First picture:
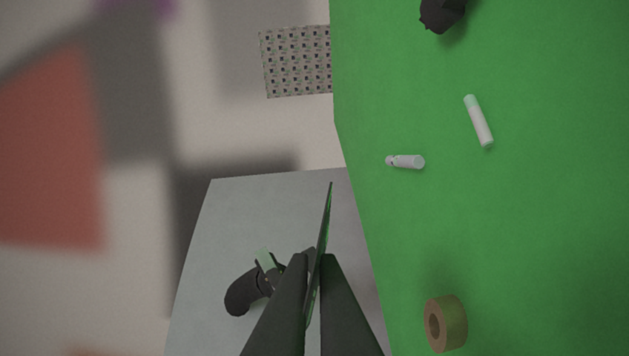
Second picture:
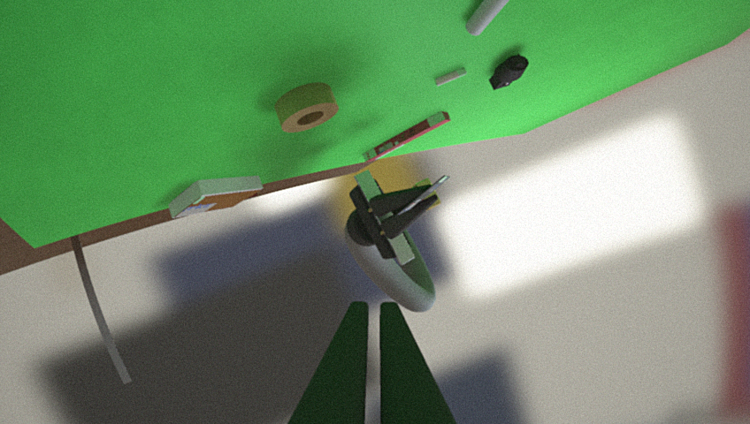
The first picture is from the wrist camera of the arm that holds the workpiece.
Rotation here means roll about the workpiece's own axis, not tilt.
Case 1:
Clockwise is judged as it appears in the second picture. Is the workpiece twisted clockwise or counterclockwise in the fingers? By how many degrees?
11.2° counterclockwise

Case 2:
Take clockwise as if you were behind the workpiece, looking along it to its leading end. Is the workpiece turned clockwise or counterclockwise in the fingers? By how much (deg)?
11.2° clockwise

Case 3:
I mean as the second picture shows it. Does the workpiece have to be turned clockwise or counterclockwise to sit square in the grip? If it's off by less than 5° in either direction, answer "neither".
clockwise

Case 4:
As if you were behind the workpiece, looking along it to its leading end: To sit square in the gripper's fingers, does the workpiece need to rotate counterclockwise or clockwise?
counterclockwise
